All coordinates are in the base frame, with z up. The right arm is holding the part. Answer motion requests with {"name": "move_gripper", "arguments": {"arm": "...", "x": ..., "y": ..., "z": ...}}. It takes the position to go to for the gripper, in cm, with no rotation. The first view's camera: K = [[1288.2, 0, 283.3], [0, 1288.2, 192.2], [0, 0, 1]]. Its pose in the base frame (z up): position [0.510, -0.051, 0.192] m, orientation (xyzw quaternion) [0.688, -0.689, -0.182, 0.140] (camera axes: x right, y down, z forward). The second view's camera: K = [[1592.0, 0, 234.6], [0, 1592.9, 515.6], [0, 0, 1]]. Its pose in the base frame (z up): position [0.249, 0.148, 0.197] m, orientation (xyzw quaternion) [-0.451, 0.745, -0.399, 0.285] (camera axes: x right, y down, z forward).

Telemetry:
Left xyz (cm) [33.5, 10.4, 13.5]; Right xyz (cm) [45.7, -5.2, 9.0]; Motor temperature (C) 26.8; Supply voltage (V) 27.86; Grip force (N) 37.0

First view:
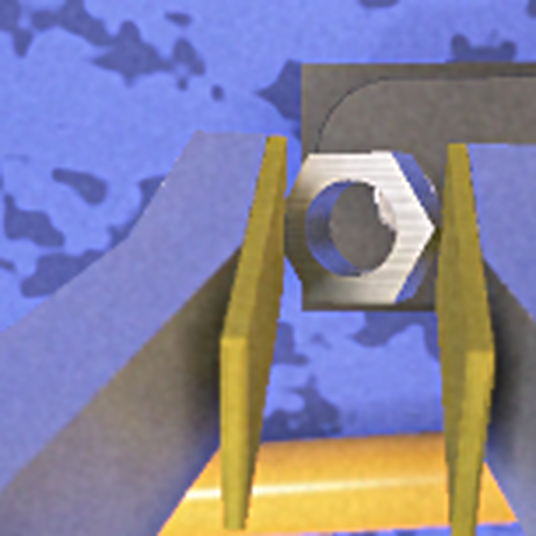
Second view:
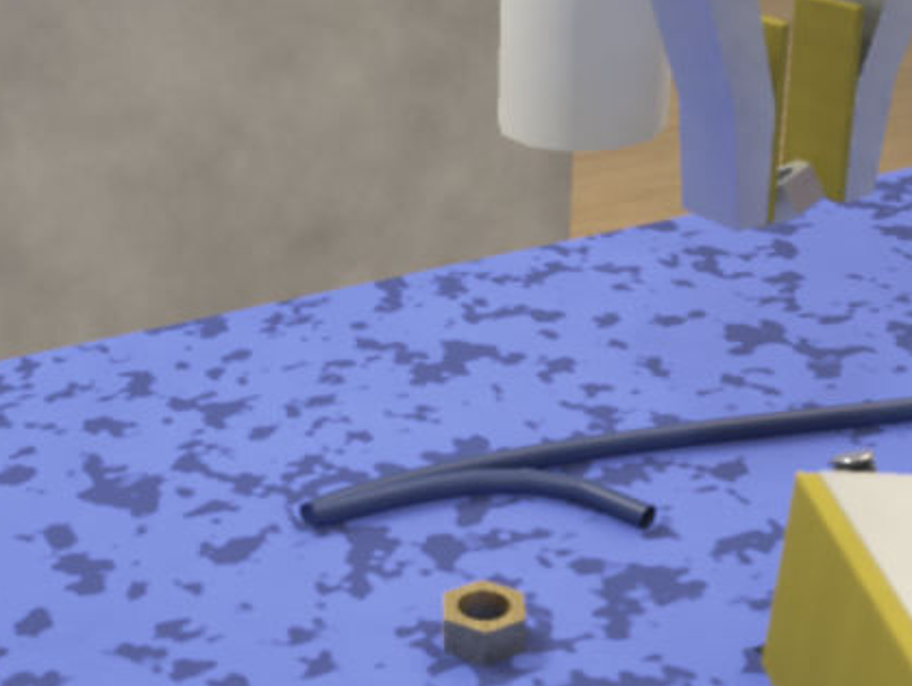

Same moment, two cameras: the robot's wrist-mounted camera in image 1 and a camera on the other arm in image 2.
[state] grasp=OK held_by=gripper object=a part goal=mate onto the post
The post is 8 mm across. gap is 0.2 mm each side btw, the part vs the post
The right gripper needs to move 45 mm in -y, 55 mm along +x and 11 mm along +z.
{"name": "move_gripper", "arguments": {"arm": "right", "x": 51.2, "y": -9.7, "z": 10.1}}
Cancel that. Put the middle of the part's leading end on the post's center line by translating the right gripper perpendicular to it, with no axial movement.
{"name": "move_gripper", "arguments": {"arm": "right", "x": 45.7, "y": -5.6, "z": 9.0}}
